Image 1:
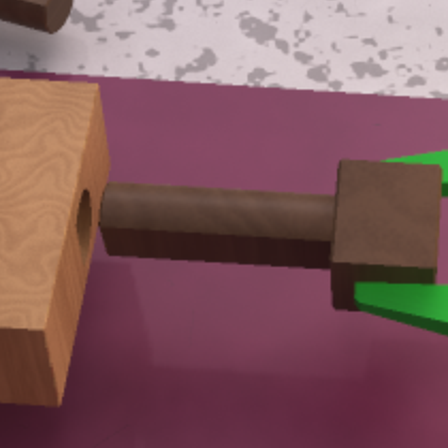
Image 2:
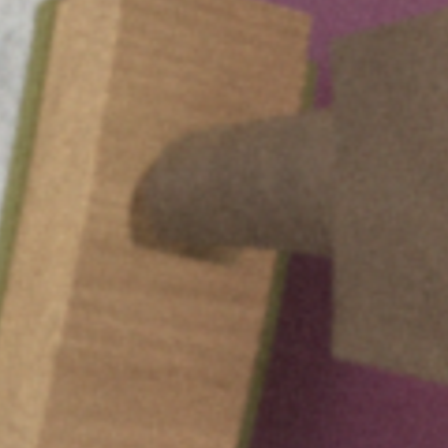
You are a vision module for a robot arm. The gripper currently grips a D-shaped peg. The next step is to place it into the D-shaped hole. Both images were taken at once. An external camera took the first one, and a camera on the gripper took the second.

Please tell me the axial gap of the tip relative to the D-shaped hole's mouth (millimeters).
6.0 mm
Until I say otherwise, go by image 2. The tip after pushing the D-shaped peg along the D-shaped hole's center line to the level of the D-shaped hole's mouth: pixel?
(194, 198)
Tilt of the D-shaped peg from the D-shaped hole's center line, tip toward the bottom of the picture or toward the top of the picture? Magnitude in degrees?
0°
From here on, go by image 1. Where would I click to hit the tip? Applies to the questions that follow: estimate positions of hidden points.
(105, 221)
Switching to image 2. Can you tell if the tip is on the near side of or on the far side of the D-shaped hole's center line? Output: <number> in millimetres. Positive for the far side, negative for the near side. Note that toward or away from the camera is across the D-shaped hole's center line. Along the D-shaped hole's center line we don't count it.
0.5
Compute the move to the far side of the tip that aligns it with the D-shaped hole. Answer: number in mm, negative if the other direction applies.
-0.5
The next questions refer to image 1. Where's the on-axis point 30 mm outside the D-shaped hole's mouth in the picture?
(184, 235)
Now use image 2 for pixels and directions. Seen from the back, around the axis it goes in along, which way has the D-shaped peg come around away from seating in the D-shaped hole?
Counterclockwise
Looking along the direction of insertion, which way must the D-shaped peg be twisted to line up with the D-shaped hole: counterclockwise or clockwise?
clockwise
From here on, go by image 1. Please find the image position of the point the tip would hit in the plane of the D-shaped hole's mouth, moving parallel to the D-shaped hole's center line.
(85, 219)
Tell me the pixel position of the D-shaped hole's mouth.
(83, 228)
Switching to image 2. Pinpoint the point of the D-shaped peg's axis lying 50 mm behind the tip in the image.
(367, 197)
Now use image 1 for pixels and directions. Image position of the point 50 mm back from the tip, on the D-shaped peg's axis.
(273, 231)
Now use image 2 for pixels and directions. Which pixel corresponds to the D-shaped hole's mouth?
(191, 218)
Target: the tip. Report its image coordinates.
(208, 198)
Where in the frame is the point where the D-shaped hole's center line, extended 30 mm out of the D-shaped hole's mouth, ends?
(271, 220)
